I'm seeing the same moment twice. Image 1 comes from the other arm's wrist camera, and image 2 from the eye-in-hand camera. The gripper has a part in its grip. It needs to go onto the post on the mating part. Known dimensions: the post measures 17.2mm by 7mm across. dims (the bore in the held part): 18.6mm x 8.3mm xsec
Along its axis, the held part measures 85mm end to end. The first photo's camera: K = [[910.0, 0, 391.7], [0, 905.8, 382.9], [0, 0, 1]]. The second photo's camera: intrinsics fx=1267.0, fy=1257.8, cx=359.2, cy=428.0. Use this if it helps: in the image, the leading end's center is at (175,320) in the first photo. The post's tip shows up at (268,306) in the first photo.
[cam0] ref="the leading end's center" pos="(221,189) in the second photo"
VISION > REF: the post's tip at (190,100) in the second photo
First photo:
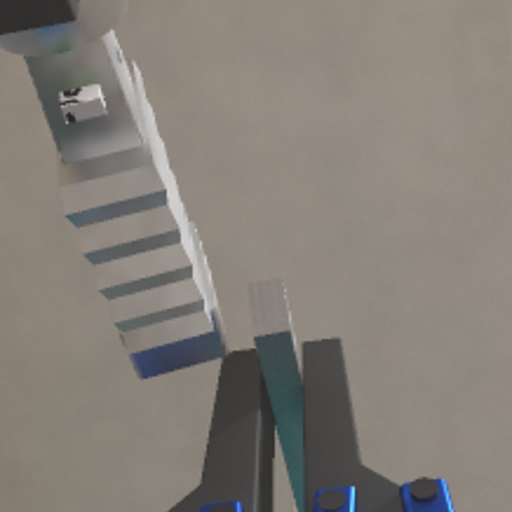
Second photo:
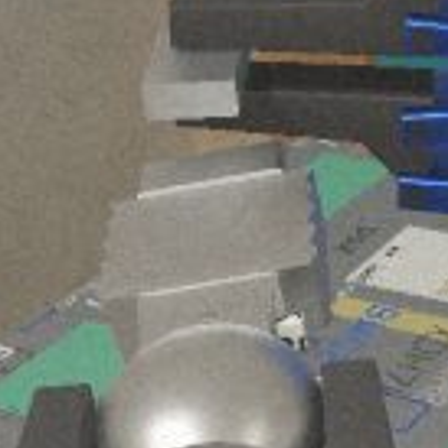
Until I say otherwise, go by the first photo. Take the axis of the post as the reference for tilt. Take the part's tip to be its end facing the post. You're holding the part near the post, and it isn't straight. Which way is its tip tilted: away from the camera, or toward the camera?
away
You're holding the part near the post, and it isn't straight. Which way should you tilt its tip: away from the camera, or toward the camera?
toward
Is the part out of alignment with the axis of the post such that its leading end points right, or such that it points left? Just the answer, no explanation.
right
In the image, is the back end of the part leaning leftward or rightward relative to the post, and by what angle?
Leftward, 2°
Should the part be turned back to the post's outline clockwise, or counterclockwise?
clockwise
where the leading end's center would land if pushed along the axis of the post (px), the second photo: (222,181)
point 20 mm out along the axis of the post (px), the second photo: (176,150)
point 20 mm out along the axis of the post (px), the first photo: (247,214)
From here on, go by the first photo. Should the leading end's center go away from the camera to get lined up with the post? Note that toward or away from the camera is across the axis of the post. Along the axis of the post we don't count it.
yes
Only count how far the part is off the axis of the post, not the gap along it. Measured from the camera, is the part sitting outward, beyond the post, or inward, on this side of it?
Inward
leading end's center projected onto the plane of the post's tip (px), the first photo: (180,334)
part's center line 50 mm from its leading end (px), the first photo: (78,63)
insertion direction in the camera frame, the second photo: [0.01, -0.63, 0.78]
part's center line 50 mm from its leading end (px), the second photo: (214,345)
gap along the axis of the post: 3 mm
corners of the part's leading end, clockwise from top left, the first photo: (125,288), (208,266), (231,356), (138,382)
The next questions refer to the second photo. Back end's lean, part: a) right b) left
a
